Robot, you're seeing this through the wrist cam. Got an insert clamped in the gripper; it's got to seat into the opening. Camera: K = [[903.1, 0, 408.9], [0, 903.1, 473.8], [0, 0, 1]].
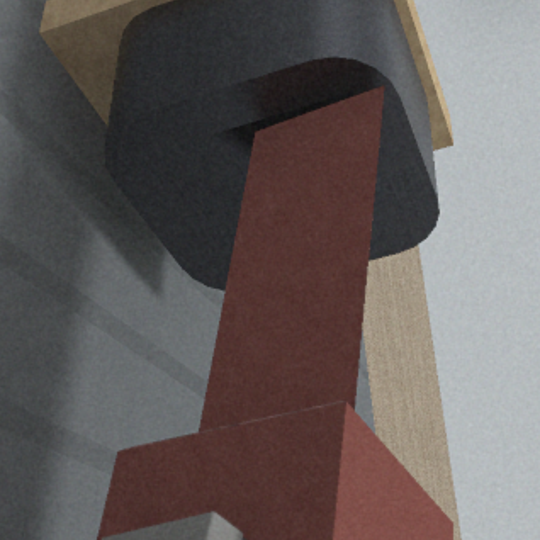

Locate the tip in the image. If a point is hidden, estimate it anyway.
(338, 141)

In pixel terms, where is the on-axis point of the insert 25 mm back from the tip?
(323, 258)

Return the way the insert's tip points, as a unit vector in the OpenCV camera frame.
[0.05, -0.87, 0.49]

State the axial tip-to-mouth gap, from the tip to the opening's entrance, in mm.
3

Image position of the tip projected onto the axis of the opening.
(298, 160)

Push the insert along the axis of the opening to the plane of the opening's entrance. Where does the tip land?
(337, 127)

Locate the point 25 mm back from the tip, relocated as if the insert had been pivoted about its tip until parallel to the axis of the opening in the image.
(342, 258)

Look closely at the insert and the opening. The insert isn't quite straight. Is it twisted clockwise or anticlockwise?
anticlockwise

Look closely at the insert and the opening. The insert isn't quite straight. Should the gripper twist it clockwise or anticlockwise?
clockwise

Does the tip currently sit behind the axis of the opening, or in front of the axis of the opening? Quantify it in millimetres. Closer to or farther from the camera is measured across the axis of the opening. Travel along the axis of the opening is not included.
4 mm in front

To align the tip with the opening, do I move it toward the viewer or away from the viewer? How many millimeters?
4 mm away

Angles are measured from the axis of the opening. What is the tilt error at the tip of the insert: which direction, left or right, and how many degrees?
Right, 6.3°

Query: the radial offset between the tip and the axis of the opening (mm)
8
